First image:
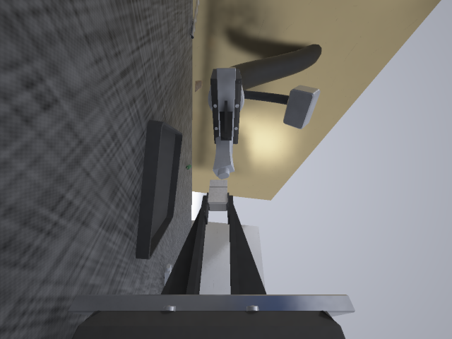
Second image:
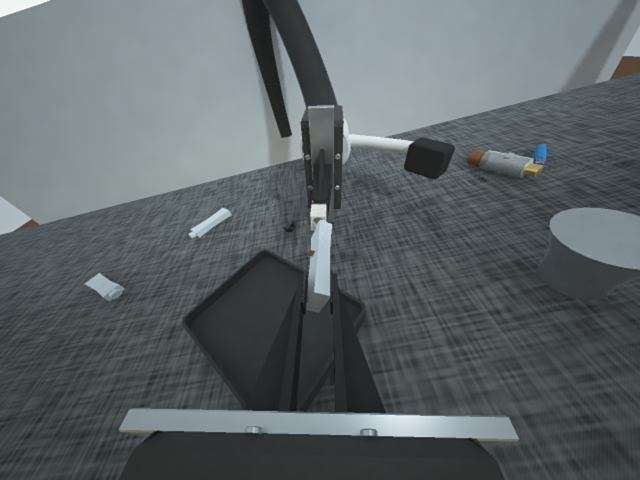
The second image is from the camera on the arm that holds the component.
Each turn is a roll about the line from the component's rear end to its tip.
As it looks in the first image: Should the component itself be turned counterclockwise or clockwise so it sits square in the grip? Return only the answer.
clockwise
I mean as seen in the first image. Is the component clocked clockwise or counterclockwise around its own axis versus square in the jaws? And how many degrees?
counterclockwise, 22.4 deg
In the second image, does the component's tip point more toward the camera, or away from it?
away
